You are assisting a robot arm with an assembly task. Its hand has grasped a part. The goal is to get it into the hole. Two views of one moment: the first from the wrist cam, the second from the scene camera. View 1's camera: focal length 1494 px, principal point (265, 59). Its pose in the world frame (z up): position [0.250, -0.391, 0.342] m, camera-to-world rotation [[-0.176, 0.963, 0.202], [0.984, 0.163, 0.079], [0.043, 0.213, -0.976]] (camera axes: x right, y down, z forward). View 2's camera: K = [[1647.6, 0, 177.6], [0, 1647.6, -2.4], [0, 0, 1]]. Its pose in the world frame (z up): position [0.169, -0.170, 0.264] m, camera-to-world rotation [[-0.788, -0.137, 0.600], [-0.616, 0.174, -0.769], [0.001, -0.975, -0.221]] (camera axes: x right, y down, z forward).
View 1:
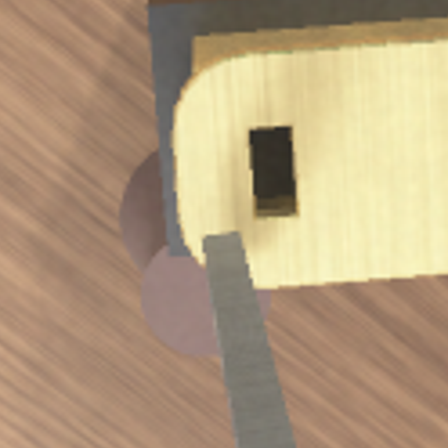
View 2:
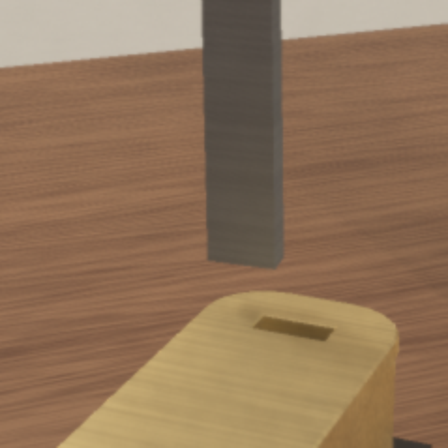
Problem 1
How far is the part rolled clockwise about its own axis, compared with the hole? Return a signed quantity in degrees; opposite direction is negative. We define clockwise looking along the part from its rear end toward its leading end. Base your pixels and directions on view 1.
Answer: -3

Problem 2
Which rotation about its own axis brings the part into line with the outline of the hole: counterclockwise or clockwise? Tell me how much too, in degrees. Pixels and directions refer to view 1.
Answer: clockwise, 3 degrees

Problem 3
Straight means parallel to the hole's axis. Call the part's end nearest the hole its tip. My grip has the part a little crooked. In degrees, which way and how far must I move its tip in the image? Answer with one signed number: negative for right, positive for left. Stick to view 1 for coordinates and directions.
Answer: -3°

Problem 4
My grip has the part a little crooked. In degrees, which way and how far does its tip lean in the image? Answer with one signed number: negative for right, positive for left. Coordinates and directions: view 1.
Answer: 3°

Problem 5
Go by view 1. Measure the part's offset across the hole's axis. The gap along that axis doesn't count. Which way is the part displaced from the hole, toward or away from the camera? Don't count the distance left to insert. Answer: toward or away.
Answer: away

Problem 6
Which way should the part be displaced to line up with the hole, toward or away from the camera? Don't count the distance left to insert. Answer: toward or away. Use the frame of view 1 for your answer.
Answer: toward

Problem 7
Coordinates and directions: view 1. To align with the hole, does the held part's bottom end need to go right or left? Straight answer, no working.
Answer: right

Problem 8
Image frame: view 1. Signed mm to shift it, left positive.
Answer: -7 mm
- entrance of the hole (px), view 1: (273, 173)
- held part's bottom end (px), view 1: (226, 276)
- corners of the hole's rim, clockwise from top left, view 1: (249, 129), (292, 126), (297, 215), (255, 219)
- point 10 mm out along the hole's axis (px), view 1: (277, 196)
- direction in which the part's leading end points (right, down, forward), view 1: [-0.10, -0.21, 0.97]
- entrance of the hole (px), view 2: (293, 327)
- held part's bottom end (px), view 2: (245, 259)
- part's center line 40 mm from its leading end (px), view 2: (241, 24)
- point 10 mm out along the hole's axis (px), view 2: (294, 267)
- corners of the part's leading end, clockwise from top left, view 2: (217, 248), (284, 257), (275, 269), (207, 260)
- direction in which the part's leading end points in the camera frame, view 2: [0.03, 0.96, 0.27]
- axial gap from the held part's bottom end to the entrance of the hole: 7 mm
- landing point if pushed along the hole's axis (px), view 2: (245, 299)
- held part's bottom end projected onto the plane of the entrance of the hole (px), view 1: (225, 257)
